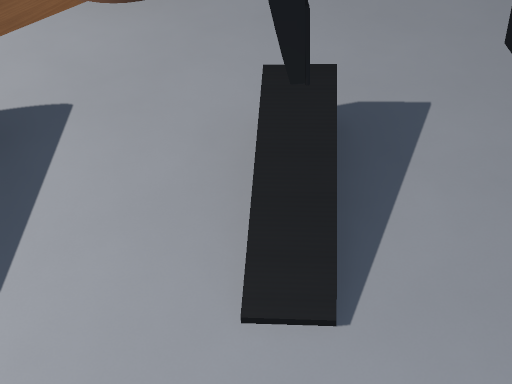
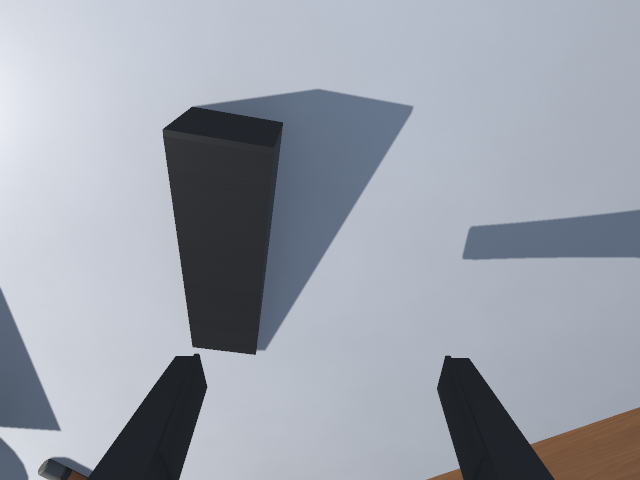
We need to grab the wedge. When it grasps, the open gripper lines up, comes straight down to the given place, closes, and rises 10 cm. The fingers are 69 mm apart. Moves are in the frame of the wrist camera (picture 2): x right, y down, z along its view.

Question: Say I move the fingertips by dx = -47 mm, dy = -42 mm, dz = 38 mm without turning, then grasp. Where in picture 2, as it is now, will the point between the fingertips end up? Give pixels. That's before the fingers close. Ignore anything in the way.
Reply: [200, 230]

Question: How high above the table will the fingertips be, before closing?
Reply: 6 mm

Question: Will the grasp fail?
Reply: No

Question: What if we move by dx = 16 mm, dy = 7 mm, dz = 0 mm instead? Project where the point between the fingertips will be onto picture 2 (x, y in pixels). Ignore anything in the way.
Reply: [375, 396]

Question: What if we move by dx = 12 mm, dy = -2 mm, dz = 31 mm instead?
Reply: [352, 336]

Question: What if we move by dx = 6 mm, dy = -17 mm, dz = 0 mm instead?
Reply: [343, 314]

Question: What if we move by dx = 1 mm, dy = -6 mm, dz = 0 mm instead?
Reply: [326, 350]

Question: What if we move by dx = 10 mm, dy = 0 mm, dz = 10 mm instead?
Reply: [352, 360]

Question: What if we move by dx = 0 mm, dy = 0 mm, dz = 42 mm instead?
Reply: [321, 334]

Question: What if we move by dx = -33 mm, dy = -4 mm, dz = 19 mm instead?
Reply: [225, 341]

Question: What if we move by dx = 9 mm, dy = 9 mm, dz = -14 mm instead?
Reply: [355, 424]
